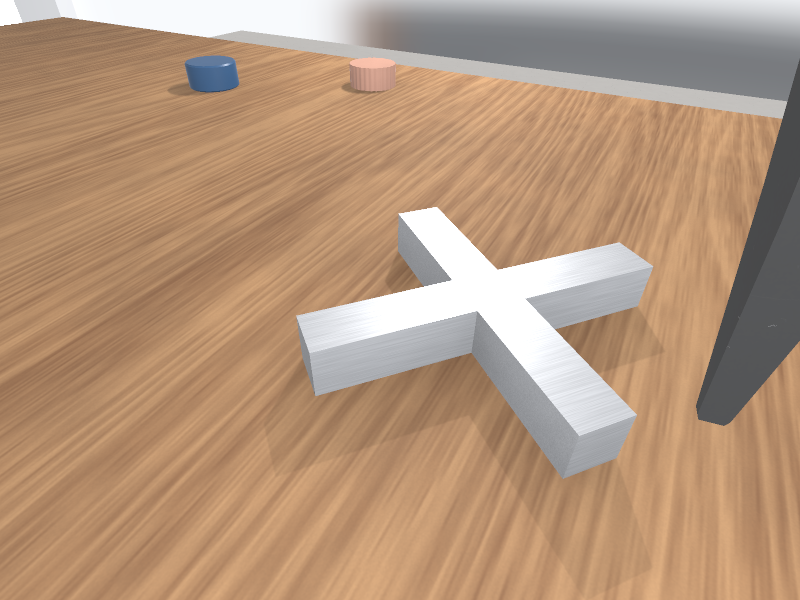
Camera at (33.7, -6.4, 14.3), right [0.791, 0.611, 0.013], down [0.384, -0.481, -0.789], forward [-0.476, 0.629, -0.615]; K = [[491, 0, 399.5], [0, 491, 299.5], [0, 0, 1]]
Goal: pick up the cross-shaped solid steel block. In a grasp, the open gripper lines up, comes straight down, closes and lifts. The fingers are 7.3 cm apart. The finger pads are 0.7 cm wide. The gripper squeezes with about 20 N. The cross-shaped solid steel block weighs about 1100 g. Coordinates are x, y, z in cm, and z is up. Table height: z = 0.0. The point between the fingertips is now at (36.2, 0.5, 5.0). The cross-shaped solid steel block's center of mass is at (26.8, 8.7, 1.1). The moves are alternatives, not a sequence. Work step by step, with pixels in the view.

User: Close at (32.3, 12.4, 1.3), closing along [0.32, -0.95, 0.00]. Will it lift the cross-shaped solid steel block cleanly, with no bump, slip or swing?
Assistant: Open fingertips: (650, 377) and (642, 270)
Their height above the table: 1.3 cm
Way in: clear.
The fingers overlap it by 1.0 cm from their tips.
They meet a corner or a slope.
That's too steep for friction to hold.
Answer: No

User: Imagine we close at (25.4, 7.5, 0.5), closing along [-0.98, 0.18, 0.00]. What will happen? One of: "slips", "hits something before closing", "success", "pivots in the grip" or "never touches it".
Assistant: Open fingertips: (384, 286) and (507, 370)
Their height above the table: 0.5 cm
Way in: a finger hits the cross-shaped solid steel block at (519, 334).
Answer: hits something before closing
